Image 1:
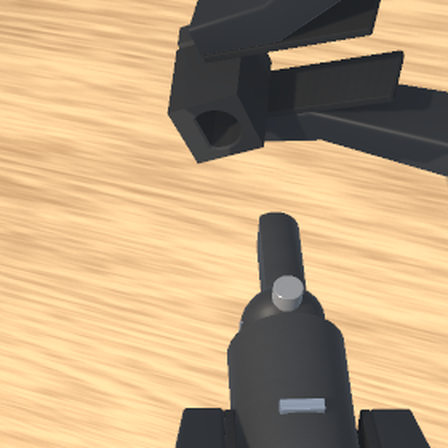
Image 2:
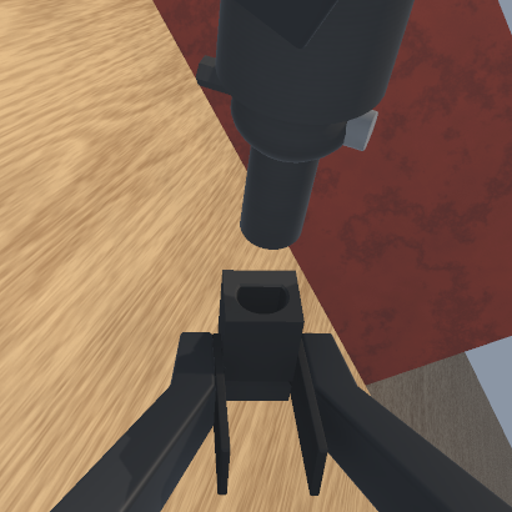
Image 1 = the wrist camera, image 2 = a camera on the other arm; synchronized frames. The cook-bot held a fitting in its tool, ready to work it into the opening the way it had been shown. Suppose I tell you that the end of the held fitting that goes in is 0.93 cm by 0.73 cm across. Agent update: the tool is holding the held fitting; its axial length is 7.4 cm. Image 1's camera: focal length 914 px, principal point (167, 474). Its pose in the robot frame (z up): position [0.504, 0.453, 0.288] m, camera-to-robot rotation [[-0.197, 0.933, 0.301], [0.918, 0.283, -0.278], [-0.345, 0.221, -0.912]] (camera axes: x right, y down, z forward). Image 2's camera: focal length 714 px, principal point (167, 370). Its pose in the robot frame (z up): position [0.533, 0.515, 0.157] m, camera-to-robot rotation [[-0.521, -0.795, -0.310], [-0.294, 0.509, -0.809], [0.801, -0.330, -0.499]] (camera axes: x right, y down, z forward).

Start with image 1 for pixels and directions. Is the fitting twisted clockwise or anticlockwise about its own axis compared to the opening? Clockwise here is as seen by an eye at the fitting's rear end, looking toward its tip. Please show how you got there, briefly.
Across its tip, its midline runs from (253, 230) to (292, 229)
Matched to the opening, that would run from (254, 235) to (291, 223)
So it's rolled about 25° clockwise
=> clockwise
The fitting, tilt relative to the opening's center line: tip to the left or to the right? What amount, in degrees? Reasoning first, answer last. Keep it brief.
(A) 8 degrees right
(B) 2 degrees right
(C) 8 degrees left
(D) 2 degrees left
Tip at (272, 229)
30 mm back along its center line: (287, 369)
If it were straight, that would be at (260, 376)
The difference has a component of 25.1 px to the right
At about 6.1 px/mm, that's 25.1 / 6.1 = 4.1 mm
Its rear end leans asin(4.1 / 30) = 8° that way, so its tip points to the left
=> C
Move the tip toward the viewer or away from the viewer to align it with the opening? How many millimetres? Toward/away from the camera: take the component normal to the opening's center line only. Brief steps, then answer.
Image 1: tip at (272, 229), opening at (216, 130)
Image 2: tip at (270, 227), opening at (262, 295)
Let g be the gap along the axis, d the offset away from image 1's camera, and s the offset to the right in image 1
s ≈ 12.2 mm
In image 1 it looks 15.3 mm out along the axis: 0.73 g + 0.69 d - 0.03 s = 15.3
In image 2 it looks -0.1 mm across the axis (right is positive): -0.96 d - 0.27 s = -0.1
Solving: g = 24.6 mm, d = -3.3 mm
=> 3.3 mm away
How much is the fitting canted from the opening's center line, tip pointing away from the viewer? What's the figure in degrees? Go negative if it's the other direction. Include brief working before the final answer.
If it were straight, the fitting would be seen about 52° from end-on
It's seen about 48° from end-on
Its rear end leans 52 - 48 = 4° toward the viewer, so its tip points away from the viewer
=> 4
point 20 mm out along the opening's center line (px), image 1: (206, 214)
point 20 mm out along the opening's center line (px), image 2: (274, 205)
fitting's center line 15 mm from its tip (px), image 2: (285, 147)
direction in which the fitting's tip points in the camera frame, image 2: [-0.02, 0.54, 0.84]
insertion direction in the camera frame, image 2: [0.00, 0.67, 0.75]
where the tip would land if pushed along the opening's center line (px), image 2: (254, 342)
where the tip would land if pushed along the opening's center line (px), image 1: (281, 122)
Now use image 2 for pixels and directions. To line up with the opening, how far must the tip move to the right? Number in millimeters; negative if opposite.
0.1
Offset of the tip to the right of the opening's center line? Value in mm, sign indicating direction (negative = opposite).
-0.1
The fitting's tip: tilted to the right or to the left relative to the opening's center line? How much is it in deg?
2 degrees left
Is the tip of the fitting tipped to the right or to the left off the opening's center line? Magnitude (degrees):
2 degrees left
